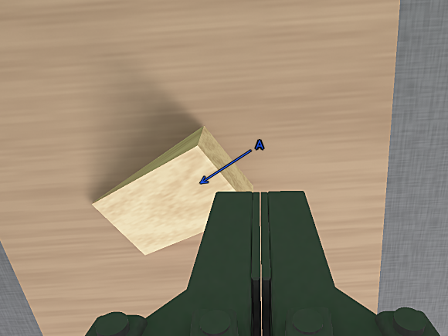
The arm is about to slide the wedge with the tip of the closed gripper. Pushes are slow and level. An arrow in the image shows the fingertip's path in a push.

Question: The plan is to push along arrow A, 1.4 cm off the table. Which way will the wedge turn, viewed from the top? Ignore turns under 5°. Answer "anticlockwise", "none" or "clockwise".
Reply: none
